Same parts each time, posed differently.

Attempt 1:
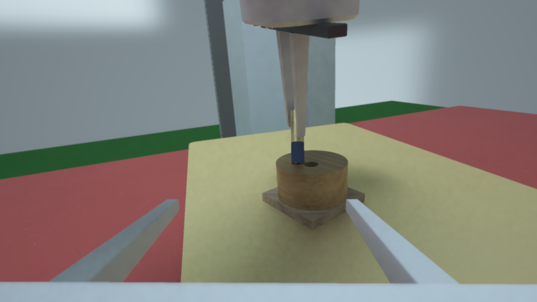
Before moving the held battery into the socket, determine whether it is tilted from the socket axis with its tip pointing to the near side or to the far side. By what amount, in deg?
29.7° to the near side
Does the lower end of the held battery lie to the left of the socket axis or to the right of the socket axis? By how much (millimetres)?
10.4 mm left
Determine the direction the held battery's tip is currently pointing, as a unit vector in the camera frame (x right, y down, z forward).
[0.00, 0.98, -0.21]

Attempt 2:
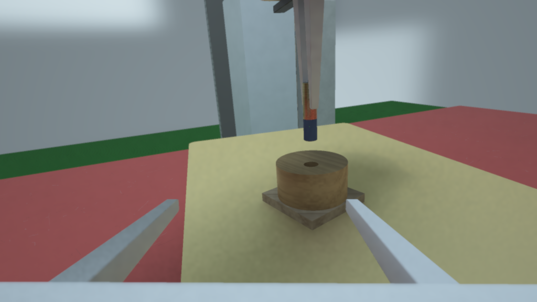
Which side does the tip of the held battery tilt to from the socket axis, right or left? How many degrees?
0.0°
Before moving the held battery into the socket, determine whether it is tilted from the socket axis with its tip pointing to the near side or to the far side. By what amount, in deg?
0.0°
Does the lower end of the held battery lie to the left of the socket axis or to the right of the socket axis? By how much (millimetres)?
0.0 mm
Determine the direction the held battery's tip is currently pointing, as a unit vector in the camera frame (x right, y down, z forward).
[0.07, 0.95, 0.30]

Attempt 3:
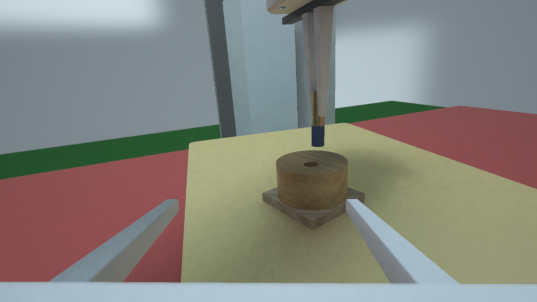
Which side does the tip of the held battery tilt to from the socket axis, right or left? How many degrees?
1.5° left
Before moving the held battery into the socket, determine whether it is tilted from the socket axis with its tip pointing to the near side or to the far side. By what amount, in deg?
5.8° to the near side
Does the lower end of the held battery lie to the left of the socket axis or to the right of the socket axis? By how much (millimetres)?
5.7 mm right
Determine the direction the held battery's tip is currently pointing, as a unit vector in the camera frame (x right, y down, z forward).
[0.03, 0.98, 0.21]

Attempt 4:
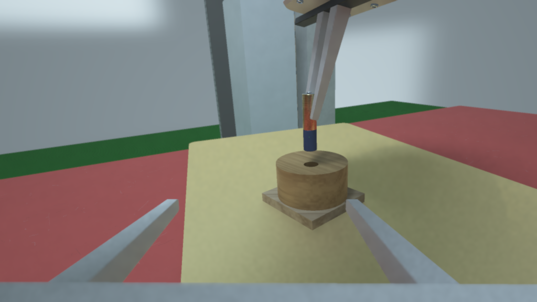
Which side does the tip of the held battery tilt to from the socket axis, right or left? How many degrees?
0.1° left
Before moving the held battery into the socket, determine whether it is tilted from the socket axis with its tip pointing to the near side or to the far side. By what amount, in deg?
0.1° to the far side
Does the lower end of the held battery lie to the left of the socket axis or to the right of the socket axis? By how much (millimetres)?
0.4 mm left
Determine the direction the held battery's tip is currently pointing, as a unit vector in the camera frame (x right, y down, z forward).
[0.07, 0.95, 0.30]

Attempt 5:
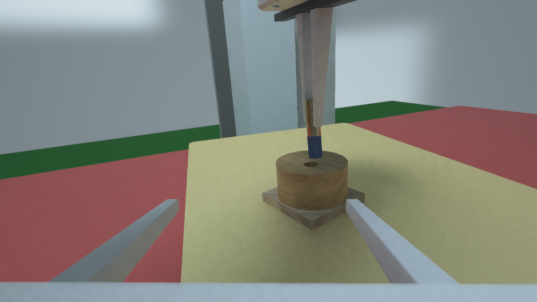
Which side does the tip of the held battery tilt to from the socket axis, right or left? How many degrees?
3.0° right
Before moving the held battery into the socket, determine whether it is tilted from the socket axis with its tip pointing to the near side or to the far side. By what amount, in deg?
6.9° to the near side
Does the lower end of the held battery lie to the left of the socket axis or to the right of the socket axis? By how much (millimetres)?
3.7 mm right
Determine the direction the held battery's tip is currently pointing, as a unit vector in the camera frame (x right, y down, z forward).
[0.10, 0.98, 0.18]

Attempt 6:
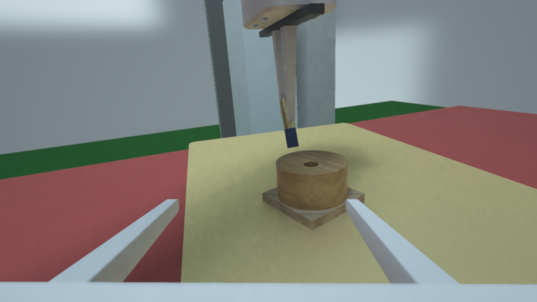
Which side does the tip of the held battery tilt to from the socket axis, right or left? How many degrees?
7.9° right
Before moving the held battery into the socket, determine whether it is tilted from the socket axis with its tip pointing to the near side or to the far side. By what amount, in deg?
18.7° to the near side
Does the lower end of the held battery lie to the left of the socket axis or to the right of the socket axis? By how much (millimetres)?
14.6 mm left
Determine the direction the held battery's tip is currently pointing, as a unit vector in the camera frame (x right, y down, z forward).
[0.17, 0.99, -0.04]

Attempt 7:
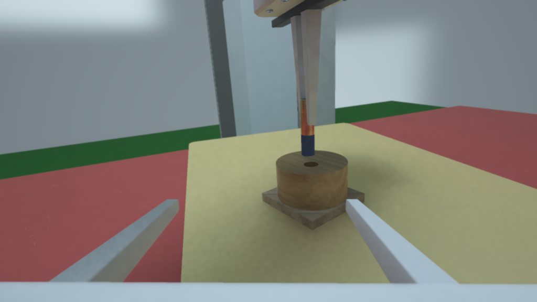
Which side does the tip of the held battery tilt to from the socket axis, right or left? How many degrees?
0.0°
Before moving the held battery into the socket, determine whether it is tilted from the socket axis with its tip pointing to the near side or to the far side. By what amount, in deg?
0.0°
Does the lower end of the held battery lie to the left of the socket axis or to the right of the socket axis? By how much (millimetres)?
2.1 mm left
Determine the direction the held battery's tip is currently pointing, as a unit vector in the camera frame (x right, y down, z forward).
[0.07, 0.95, 0.30]

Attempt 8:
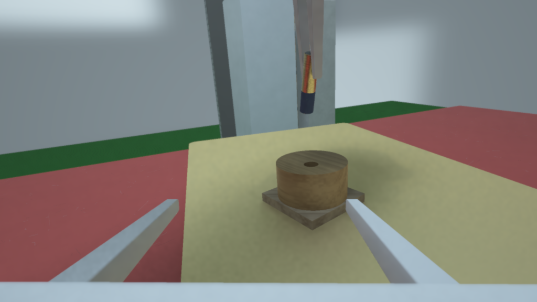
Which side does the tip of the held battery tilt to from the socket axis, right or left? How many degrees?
6.3° left
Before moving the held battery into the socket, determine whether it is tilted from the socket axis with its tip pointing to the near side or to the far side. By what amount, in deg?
15.8° to the far side
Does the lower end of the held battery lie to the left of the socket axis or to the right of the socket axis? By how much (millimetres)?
2.6 mm left
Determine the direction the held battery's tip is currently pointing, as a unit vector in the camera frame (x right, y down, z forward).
[-0.01, 0.83, 0.56]
